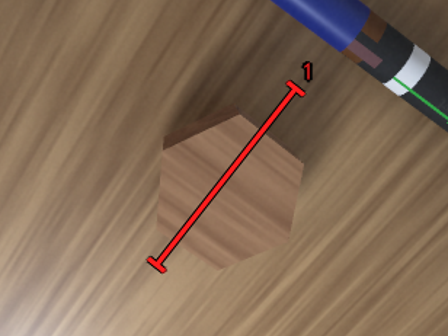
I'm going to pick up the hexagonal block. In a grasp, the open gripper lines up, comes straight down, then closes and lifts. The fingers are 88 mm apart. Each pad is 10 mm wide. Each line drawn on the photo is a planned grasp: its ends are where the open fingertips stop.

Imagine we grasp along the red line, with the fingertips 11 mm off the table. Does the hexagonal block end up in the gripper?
Yes
